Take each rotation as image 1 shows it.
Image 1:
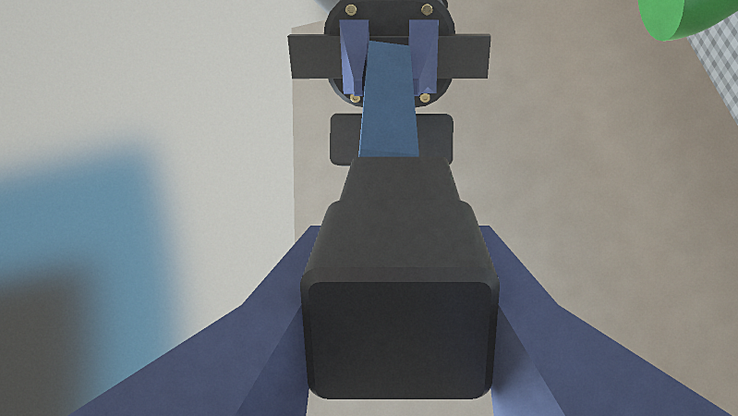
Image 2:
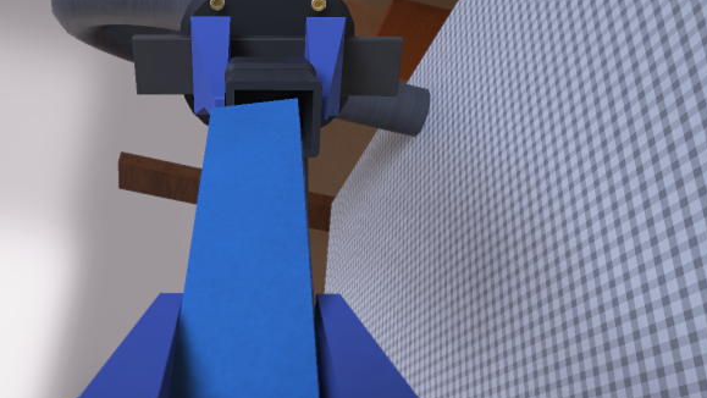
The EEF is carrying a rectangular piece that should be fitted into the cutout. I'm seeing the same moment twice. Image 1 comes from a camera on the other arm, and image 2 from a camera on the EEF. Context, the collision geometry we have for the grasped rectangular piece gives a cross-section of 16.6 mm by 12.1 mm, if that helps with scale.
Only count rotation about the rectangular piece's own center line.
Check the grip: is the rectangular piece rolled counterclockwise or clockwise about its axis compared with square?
clockwise
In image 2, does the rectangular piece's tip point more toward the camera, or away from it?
away
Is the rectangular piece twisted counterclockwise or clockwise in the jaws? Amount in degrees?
8° clockwise
